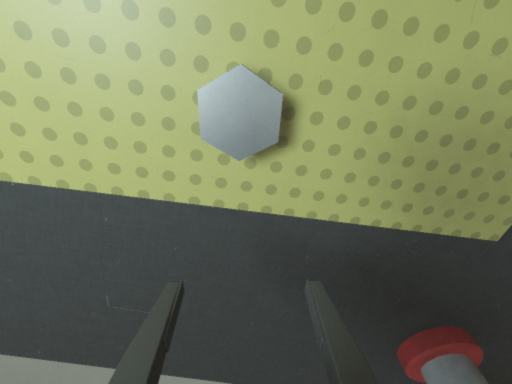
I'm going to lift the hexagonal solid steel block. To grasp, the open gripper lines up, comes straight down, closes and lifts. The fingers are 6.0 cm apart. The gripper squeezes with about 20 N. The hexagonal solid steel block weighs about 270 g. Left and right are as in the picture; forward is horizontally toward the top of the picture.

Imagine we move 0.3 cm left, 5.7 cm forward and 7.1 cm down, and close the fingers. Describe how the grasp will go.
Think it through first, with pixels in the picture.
Open fingertips: (190, 130) and (285, 132)
Their height above the table: 0.7 cm
Way in: clear.
The fingers overlap it by 1.2 cm from their tips.
Width at the pads: 4.5 cm
Once gripped, the pads press on it head-on.
Weight: about 270 g
Center of mass: (240, 114), 1.1 cm horizontally from the middle of where it's gripped
The pads can hold that.
Answer: It's held firmly, and lifts cleanly.
